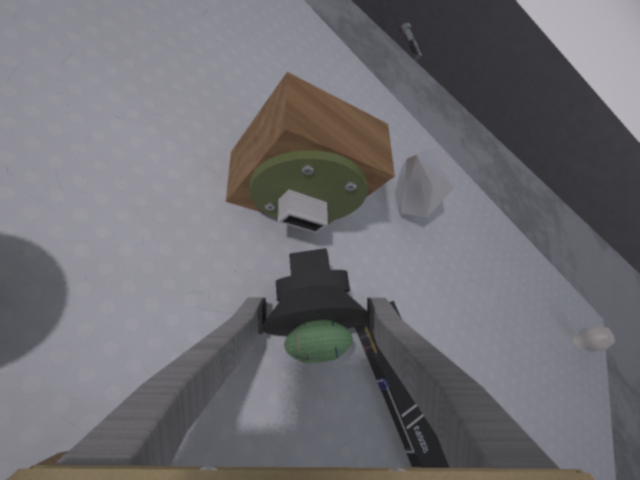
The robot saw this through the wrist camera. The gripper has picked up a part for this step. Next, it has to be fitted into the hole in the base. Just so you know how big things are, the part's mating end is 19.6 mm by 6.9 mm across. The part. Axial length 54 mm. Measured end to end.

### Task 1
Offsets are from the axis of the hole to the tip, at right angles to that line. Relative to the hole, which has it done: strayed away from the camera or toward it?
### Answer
away

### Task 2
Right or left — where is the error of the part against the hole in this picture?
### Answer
Right

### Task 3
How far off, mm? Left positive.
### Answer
-3 mm

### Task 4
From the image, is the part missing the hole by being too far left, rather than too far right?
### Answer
No

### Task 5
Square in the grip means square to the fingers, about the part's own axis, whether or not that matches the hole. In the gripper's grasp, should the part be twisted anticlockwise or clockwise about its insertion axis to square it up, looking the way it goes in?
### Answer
Clockwise

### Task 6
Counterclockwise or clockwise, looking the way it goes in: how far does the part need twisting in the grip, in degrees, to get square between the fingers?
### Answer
clockwise, 6 degrees

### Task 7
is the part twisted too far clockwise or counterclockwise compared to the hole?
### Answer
counterclockwise

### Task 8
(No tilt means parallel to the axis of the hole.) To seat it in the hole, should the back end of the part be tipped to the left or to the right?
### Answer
left

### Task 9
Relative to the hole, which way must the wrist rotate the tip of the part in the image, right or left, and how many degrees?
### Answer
Right, 5 degrees

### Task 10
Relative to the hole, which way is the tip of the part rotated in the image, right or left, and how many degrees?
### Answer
Left, 5 degrees
